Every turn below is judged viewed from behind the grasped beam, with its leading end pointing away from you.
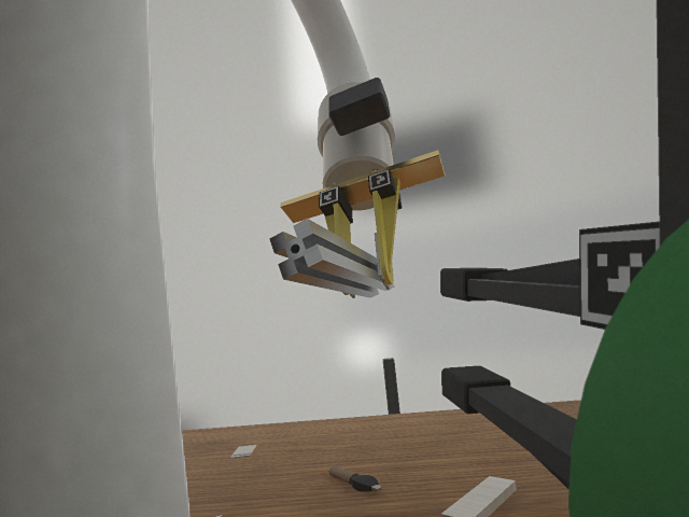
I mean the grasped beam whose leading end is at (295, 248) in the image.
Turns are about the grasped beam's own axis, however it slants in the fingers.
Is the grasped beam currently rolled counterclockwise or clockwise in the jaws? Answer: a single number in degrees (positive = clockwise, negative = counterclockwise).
11
